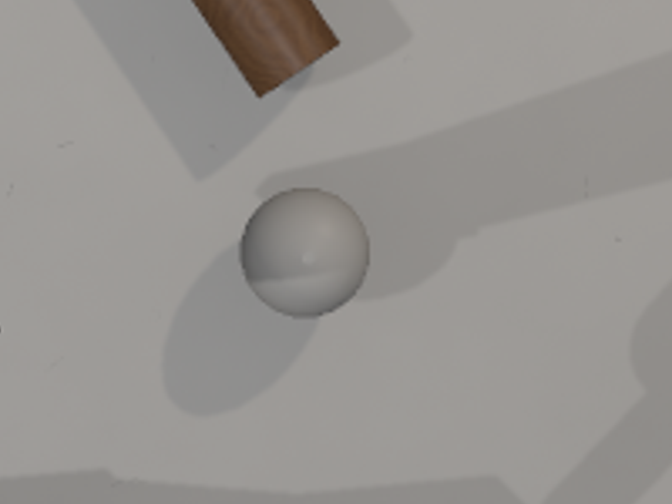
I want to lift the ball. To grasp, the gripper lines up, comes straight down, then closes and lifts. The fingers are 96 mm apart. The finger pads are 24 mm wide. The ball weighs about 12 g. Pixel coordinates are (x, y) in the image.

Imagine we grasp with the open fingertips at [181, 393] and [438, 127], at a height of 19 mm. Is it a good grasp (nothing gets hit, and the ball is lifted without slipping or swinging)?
Yes
